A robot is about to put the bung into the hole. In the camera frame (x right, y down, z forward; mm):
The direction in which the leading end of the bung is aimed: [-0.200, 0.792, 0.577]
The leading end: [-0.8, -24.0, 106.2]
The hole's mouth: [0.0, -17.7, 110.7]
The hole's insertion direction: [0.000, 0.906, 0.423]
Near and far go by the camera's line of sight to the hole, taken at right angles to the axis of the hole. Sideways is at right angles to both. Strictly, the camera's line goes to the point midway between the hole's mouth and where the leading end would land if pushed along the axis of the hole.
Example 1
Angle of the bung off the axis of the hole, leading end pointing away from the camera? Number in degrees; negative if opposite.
11

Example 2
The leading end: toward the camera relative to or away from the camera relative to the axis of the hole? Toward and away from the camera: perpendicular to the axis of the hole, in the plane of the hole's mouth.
toward

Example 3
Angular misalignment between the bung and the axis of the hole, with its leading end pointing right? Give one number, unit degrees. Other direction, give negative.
-11

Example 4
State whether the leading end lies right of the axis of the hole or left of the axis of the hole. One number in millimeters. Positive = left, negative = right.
0.8
